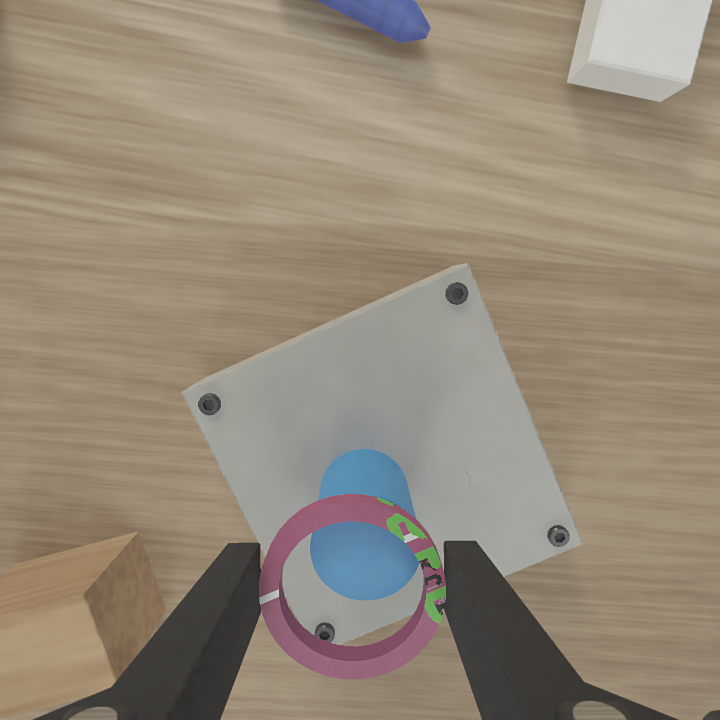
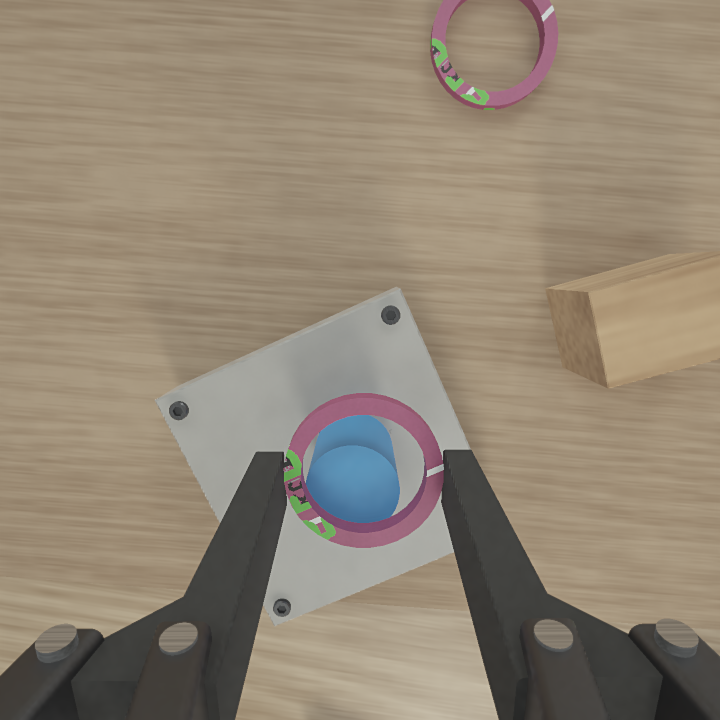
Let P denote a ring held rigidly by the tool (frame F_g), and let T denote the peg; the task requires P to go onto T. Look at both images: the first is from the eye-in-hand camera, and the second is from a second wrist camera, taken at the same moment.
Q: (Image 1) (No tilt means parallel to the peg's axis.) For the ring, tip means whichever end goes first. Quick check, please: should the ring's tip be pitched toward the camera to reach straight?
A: Yes
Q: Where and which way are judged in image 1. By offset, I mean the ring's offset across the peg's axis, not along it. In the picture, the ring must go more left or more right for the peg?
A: More right
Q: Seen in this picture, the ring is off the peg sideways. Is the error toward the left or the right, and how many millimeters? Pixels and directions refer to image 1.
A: Toward the left, 2.7 mm
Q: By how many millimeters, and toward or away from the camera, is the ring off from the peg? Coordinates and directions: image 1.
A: 6.2 mm away from the camera.
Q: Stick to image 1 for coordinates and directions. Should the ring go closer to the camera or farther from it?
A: Closer
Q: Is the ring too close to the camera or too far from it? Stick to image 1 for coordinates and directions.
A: Too far
